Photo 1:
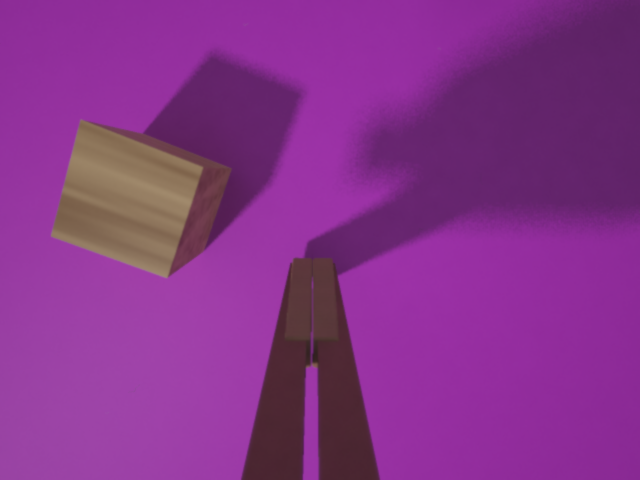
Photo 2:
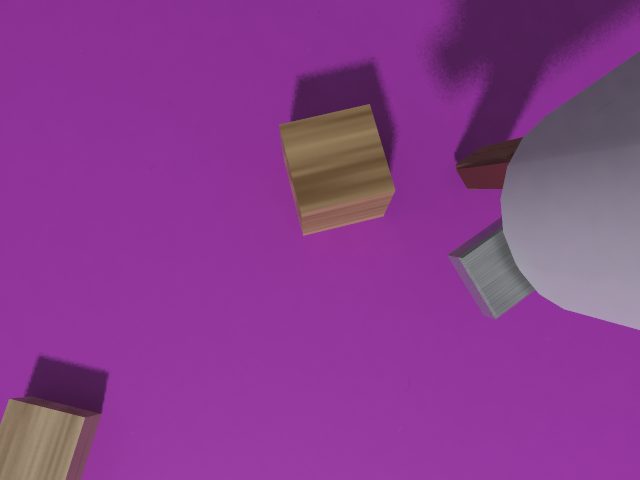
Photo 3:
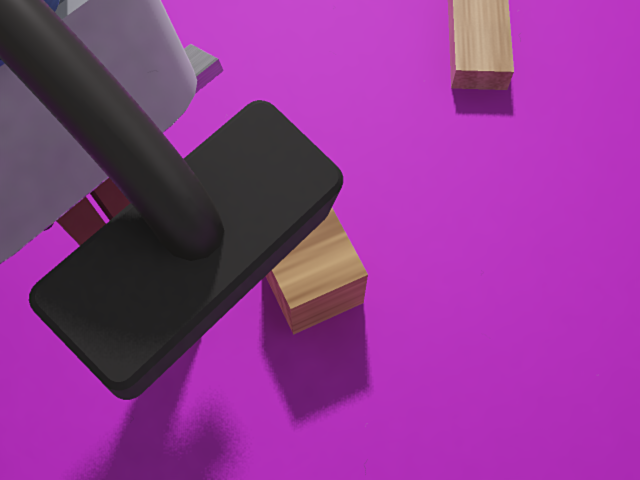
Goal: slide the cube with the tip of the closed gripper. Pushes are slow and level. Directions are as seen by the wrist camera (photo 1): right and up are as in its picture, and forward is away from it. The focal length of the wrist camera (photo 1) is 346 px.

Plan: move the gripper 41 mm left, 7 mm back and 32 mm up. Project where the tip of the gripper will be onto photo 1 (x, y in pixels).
(190, 175)

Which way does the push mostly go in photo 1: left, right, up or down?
left

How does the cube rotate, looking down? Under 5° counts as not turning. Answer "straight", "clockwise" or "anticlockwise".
anticlockwise

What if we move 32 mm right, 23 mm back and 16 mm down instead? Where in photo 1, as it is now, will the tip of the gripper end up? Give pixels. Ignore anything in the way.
(422, 332)

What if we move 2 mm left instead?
(306, 270)

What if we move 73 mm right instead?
(519, 270)
